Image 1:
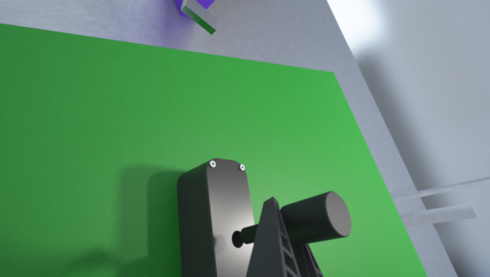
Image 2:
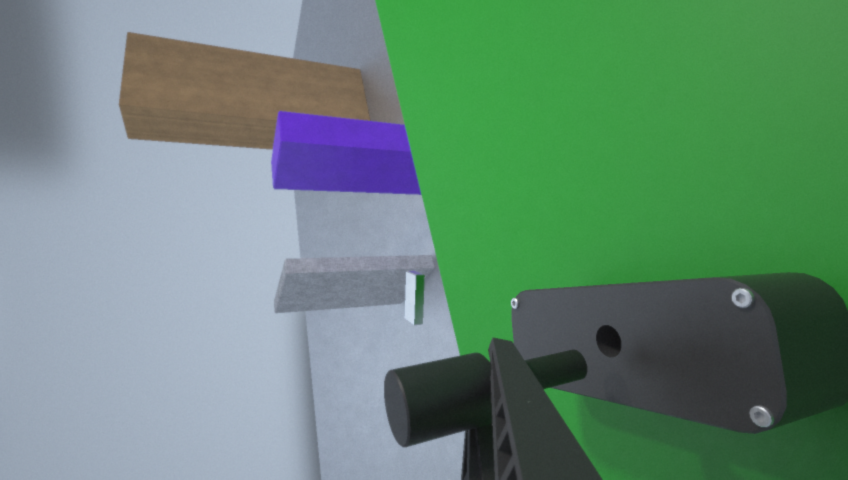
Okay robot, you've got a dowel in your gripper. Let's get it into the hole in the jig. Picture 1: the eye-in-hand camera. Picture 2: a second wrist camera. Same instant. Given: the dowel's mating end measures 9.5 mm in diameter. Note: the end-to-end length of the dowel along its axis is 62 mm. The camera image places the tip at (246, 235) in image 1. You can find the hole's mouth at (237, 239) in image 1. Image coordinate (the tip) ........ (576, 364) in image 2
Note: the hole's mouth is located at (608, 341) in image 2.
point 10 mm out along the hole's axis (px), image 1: (248, 237)
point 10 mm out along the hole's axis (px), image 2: (585, 344)
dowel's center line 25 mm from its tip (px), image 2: (511, 380)
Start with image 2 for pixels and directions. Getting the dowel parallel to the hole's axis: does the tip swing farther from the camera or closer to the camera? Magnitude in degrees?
3 deg farther
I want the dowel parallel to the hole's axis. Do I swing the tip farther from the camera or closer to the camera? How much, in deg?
3 deg farther
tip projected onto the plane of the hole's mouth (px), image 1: (230, 238)
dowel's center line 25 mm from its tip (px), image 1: (277, 228)
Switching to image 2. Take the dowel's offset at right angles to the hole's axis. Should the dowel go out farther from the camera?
No
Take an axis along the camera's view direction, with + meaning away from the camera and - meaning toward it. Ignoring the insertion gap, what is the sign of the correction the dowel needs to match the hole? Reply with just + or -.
-
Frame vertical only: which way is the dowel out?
Toward the bottom
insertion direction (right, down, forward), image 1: [-0.70, 0.36, 0.61]
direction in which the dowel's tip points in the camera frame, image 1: [-0.65, 0.41, 0.64]
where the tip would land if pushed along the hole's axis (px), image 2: (607, 359)
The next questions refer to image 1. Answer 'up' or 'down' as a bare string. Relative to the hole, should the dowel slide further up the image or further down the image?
down
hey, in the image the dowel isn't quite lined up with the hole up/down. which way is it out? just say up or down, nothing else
up
